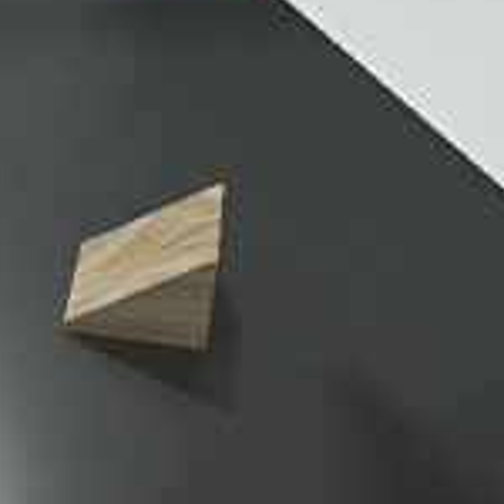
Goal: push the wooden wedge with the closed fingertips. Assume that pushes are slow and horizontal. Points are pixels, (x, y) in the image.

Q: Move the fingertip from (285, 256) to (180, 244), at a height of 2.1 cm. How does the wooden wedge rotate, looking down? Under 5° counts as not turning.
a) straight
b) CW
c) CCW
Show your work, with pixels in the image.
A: In the image, it goes mostly left.
The center of mass is at (162, 271). Projected to the push's height, it's at (165, 243).
The push's line passes through the center of mass.
Pushing left, through the center of mass, slides it with almost no turn.
Answer: a
